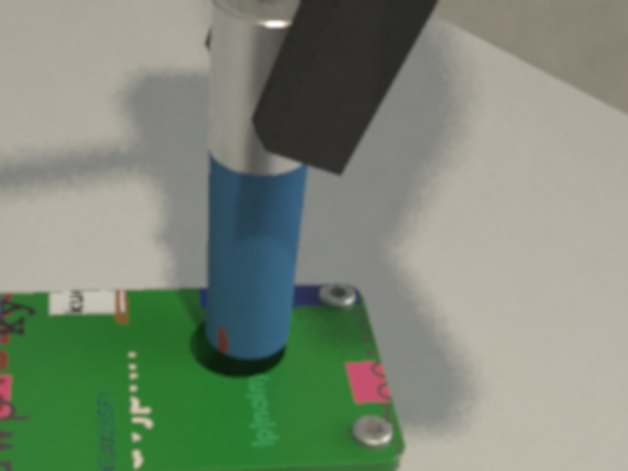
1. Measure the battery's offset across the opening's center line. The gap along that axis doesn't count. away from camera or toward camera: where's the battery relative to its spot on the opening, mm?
away from camera, 1.3 mm

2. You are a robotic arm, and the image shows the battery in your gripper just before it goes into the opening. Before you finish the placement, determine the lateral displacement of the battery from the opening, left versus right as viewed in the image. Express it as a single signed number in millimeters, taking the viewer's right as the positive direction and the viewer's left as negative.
+1.5 mm
